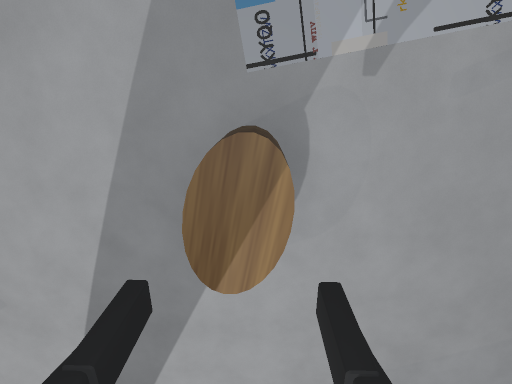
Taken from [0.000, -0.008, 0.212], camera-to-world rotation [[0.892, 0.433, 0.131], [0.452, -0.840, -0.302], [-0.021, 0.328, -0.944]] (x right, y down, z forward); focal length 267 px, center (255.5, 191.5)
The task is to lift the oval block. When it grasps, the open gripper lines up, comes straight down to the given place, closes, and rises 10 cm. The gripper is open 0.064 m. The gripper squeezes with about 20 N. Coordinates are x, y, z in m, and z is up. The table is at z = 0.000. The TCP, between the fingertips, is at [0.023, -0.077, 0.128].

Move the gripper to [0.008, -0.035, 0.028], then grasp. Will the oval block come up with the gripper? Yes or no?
No
